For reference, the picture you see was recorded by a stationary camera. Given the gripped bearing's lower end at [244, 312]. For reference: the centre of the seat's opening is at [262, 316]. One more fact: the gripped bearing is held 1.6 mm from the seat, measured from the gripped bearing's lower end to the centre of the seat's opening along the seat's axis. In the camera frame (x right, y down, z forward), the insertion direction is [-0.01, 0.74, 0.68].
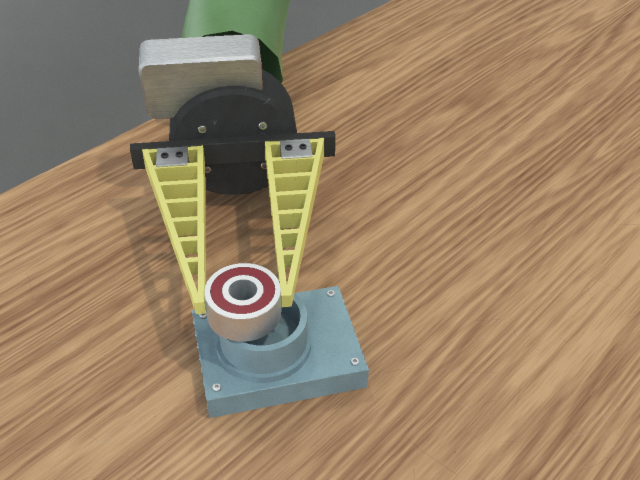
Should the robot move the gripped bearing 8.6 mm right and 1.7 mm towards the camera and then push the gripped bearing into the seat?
Yes. It's already straight, so go ahead.

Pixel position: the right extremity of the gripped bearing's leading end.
[281, 310]

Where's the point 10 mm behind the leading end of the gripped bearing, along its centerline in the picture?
[243, 298]

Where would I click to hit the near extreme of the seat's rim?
[265, 345]

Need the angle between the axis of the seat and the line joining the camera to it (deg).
42

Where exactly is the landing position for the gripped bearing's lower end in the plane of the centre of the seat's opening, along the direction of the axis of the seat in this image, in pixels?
[244, 315]
